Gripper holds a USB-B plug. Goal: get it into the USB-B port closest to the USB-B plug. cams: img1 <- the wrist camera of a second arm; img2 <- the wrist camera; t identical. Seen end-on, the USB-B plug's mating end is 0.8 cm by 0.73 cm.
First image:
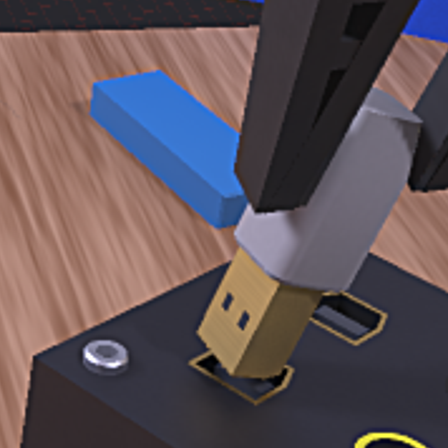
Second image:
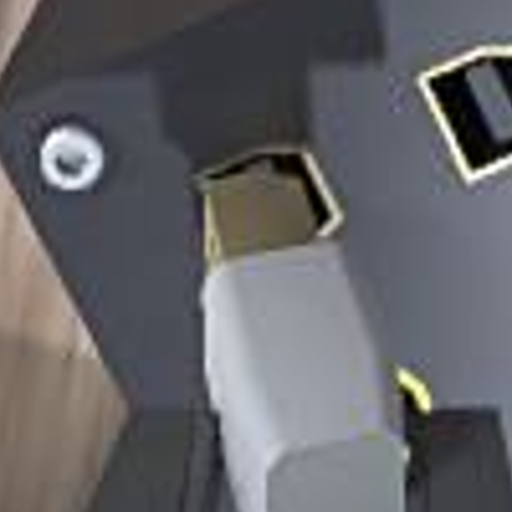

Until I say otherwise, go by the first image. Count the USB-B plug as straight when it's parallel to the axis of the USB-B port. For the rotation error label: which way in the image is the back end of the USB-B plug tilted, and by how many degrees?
Right, 13°
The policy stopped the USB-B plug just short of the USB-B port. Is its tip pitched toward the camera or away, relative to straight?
Its tip is pitched toward the camera.
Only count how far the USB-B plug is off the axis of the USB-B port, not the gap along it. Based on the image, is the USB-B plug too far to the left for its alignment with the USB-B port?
Yes
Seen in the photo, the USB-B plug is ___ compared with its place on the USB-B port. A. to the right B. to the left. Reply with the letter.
B
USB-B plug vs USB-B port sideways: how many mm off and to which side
0.9 mm, left
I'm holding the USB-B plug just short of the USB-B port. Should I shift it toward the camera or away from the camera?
I should shift it away from the camera.
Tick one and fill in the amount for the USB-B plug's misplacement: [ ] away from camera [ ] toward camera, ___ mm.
Toward camera, 0.9 mm
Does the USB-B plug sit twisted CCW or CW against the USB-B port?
It sits twisted 23° CW.
